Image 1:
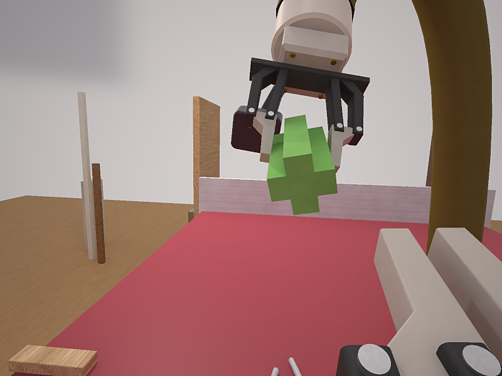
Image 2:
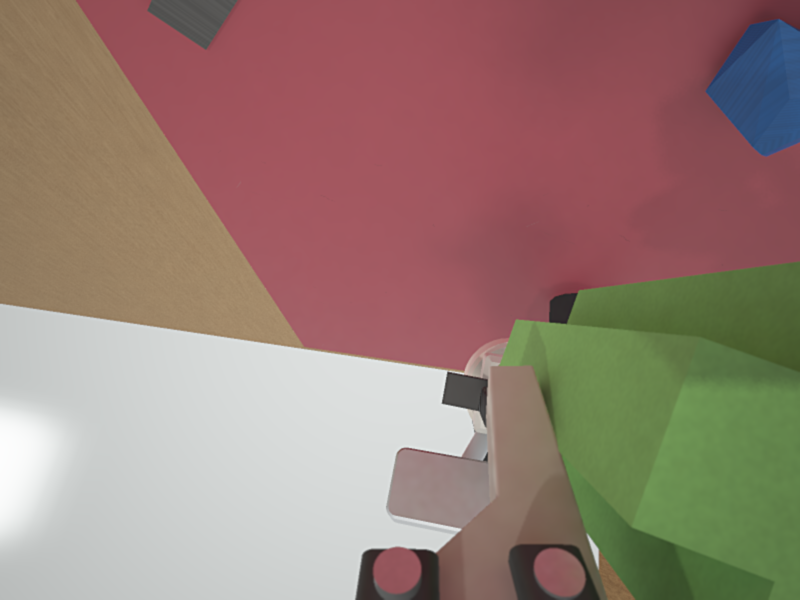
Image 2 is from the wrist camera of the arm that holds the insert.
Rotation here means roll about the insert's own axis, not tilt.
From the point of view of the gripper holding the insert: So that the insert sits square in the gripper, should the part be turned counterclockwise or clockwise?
counterclockwise
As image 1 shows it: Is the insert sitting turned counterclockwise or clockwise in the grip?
counterclockwise
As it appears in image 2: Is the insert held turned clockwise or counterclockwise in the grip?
clockwise
